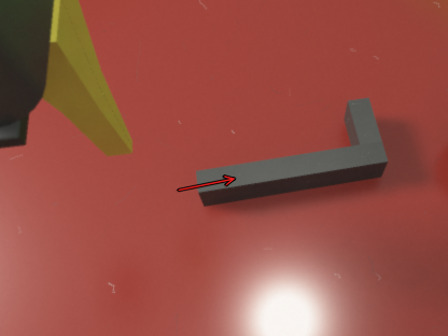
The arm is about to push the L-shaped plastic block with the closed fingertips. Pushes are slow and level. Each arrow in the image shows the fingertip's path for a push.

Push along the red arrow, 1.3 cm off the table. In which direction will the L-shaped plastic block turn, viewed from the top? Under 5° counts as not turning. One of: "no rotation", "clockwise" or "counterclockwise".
no rotation
